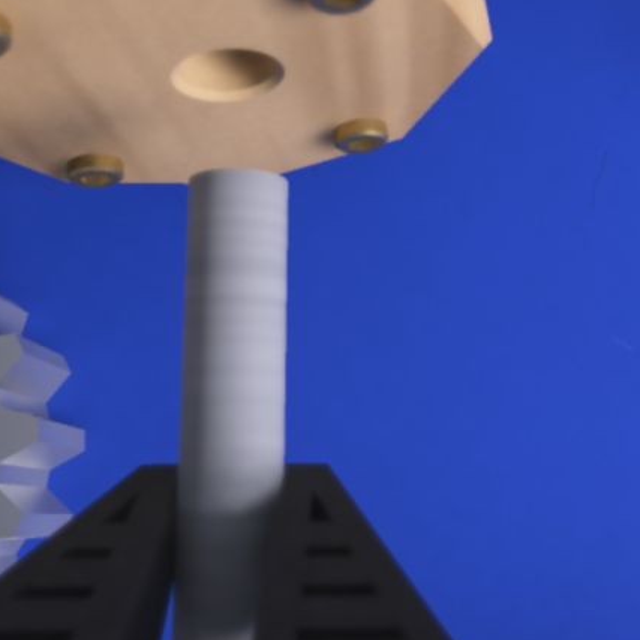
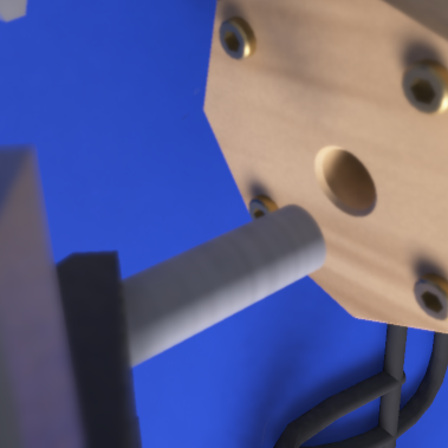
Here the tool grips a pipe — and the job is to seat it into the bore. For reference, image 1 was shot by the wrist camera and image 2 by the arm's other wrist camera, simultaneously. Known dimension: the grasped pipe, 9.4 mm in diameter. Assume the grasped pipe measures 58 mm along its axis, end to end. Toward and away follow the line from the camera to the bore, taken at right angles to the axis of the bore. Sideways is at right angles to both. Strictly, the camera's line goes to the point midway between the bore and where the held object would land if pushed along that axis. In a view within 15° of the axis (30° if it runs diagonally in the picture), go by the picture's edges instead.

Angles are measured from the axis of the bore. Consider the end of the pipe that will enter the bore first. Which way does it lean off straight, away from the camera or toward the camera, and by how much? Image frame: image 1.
Toward the camera, 6°
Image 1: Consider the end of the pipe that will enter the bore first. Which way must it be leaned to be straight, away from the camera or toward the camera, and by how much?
Away from the camera, 6°
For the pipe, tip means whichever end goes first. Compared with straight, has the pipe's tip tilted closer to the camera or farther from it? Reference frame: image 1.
Closer to the camera.
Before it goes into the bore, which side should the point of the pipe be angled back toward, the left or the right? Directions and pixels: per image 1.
It should be angled back toward the left.
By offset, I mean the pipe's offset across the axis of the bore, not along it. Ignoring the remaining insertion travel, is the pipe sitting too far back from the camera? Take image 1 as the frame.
No.
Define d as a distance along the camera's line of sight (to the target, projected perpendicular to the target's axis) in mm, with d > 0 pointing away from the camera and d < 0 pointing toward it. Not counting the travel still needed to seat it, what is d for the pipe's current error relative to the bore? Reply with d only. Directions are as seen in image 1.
-3.3
